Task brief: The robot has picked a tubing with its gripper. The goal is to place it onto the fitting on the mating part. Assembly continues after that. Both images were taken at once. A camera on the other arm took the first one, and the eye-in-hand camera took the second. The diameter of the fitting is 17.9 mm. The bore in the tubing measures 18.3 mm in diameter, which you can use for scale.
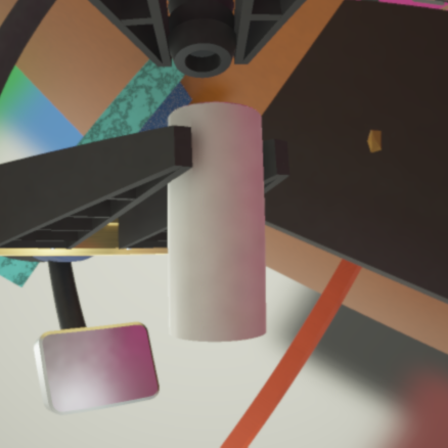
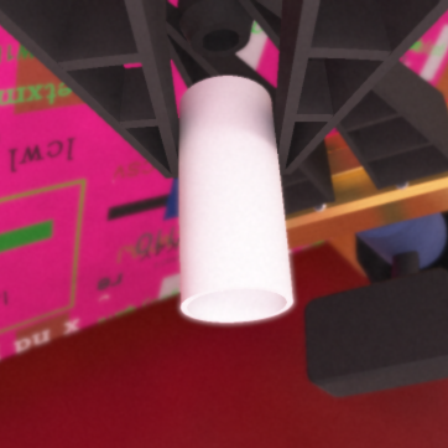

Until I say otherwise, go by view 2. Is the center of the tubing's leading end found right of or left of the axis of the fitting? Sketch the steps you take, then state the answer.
Leading end at (225,106), fitting at (220,40)
Gap along the axis ≈ 16.9 mm
Pushed straight on, it lands at (215,46)
Its miss has a component of 6.2 px left
Scale that way ≈ 4.3 px/mm
Offset = 6.2 / 4.3 = 1.4 mm
So: left
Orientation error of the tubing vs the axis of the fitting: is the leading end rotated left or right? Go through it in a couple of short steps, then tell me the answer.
Leading end at (225,106)
30 mm back along its center line: (232,224)
If it were straight, that would be at (245,233)
The difference has a component of 11.1 px left
At about 5.0 px/mm, that's 11.1 / 5.0 = 2.2 mm
Its rear end leans asin(2.2 / 30) = 4° that way, so its leading end points right
So: right
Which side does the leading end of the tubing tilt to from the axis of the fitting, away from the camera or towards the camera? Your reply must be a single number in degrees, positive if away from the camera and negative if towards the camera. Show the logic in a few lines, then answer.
If it were straight, the tubing would be seen about 61° from end-on
It's seen about 50° from end-on
Its rear end leans 61 - 50 = 11° towards the camera, so its leading end points away from the camera
So: +11
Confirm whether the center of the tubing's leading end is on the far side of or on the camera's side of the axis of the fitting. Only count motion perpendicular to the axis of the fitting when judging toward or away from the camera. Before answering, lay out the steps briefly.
View 2: leading end at (225,106), fitting at (220,40)
View 1: leading end at (214,117), fitting at (202,61)
Let g be the gap along the axis, d the offset away from view 2's camera, and s the offset to the right in view 2
s ≈ -1.4 mm
In view 2 it looks 14.8 mm out along the axis: 0.81 g + 0.59 d = 14.8
In view 1 it looks 12.6 mm out along the axis: 0.79 g - 0.55 d - 0.28 s = 12.6
Solving: g = 16.8 mm, d = 2.0 mm
So: far side
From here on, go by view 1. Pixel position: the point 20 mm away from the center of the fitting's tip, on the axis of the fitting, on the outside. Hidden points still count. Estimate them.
(205,132)
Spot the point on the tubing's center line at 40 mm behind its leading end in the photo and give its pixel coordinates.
(217,301)
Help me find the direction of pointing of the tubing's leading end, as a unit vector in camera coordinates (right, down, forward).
[-0.01, -0.99, 0.14]
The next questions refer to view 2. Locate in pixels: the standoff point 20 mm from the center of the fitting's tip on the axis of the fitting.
(232,112)
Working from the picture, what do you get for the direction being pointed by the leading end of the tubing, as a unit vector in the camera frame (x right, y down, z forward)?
[-0.06, -0.95, 0.29]
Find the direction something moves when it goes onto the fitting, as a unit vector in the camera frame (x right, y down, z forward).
[-0.15, -0.98, 0.10]
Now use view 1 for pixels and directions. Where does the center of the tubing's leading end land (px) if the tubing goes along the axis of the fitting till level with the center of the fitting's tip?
(211,58)
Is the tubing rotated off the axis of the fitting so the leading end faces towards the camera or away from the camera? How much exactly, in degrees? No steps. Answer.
towards, 12°
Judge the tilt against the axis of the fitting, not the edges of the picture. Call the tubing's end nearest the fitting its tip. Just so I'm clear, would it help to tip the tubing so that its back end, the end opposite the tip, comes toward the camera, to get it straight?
Yes
